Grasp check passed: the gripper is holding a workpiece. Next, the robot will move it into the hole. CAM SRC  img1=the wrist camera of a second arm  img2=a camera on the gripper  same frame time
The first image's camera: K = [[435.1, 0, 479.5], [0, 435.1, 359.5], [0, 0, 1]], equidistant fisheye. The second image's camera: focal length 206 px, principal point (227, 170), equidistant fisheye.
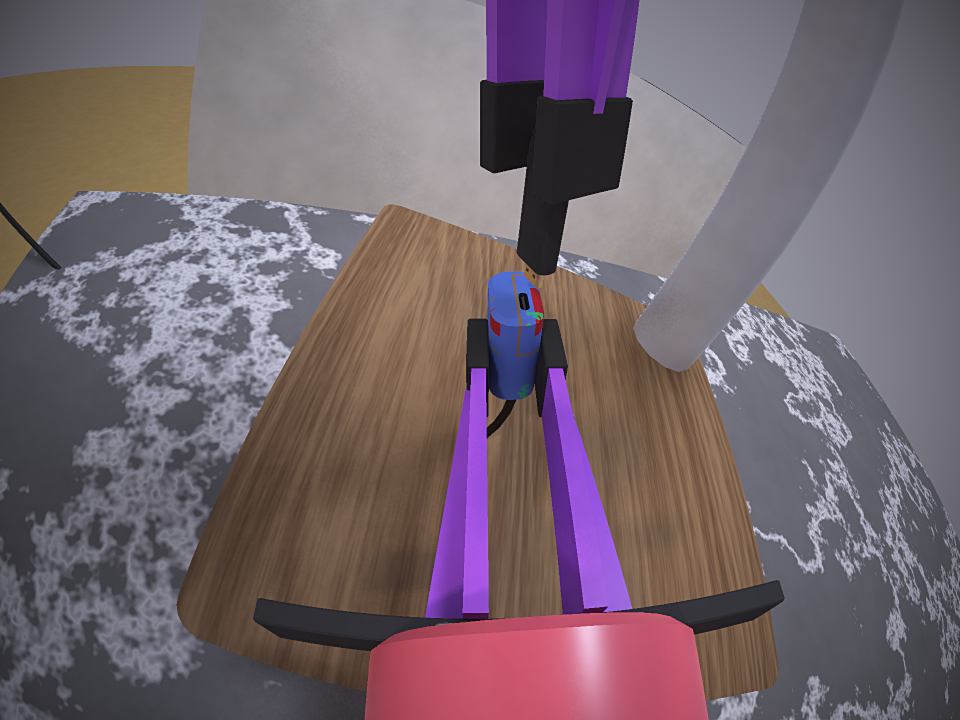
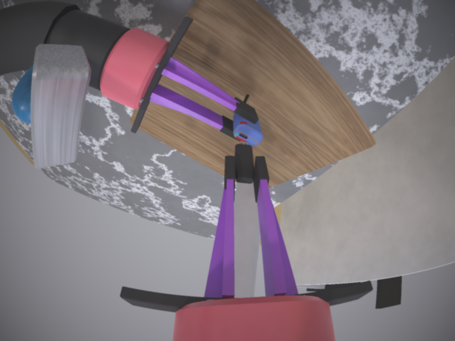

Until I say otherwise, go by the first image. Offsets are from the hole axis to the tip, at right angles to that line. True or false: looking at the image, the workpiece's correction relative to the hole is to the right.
False
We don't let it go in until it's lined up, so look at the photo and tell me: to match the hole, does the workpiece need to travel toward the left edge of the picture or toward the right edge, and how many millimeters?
Toward the left edge, 2.1 mm
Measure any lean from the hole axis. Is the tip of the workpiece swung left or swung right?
It's swung left.
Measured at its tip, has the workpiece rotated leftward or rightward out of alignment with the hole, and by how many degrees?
Leftward, 2.7°
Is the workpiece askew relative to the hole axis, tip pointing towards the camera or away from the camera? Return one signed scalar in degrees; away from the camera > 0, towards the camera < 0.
-0.6
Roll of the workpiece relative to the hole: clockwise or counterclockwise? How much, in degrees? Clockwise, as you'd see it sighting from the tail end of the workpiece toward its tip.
Counterclockwise, 24.3°
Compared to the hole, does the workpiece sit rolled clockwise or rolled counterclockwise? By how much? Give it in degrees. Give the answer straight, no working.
Counterclockwise, 24.3°
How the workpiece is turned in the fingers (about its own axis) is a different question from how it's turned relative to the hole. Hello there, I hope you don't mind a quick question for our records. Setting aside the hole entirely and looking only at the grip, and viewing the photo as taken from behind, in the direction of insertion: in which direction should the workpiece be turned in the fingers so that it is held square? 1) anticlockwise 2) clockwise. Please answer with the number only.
1
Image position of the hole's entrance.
(523, 301)
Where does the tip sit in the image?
(532, 281)
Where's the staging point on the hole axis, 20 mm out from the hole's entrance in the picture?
(528, 246)
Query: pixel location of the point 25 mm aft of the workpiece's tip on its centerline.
(543, 208)
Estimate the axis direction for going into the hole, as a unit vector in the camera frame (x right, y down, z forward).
[0.00, 0.69, 0.72]
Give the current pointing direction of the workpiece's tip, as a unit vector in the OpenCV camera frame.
[-0.05, 0.69, 0.72]
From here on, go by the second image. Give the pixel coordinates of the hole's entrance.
(243, 136)
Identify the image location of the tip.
(243, 142)
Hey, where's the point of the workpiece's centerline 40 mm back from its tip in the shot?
(244, 173)
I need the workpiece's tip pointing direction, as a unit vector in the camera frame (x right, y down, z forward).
[0.04, -0.67, 0.74]
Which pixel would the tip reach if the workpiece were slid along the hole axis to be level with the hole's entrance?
(242, 138)
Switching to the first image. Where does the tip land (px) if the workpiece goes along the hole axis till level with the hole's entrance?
(530, 299)
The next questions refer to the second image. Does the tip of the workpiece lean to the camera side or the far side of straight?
It leans to the camera side, by 2.2°.
